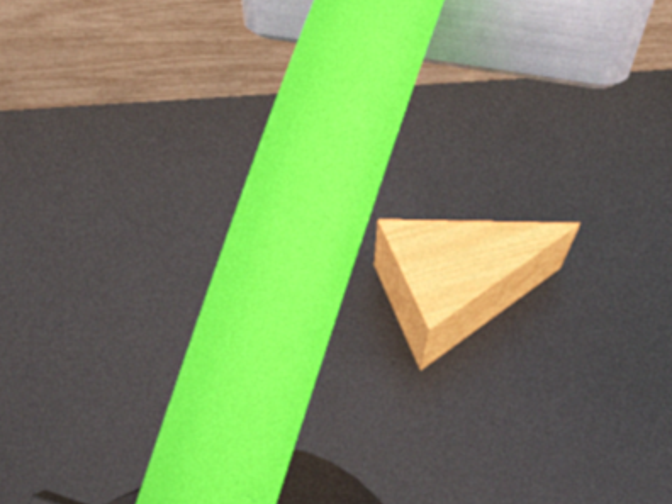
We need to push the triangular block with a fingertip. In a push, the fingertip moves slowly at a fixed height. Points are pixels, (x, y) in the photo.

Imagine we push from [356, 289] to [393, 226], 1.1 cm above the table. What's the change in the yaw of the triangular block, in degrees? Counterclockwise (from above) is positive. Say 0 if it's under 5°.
-24
